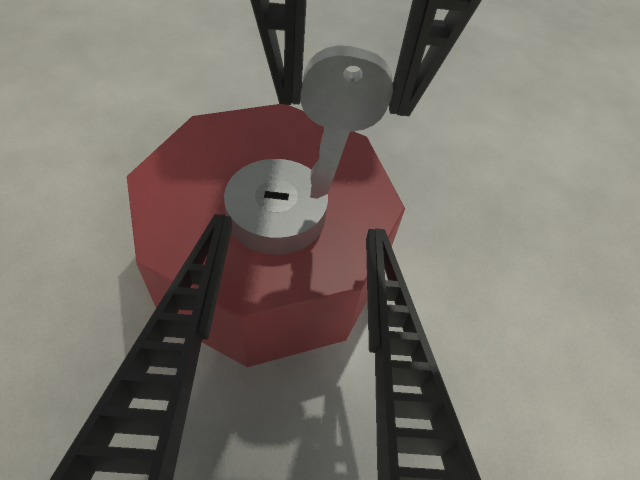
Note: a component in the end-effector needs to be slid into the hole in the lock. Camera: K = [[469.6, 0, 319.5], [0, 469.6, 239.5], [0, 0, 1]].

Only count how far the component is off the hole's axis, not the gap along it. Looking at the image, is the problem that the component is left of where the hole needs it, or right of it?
It's right of it.
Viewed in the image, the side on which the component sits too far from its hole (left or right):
Right
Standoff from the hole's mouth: 8.1 mm
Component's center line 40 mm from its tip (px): [349, 79]
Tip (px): [313, 194]
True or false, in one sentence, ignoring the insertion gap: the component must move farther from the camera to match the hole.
True, it must move farther from the camera.
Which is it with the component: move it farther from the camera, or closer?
Move it farther from the camera, 5.9 mm.
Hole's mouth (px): [276, 195]
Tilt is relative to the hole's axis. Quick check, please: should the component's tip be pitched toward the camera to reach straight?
Yes
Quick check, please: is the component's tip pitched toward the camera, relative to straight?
No
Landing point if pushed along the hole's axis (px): [312, 212]
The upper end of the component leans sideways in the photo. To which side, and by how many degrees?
Right, 7.4°
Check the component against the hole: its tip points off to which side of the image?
Left
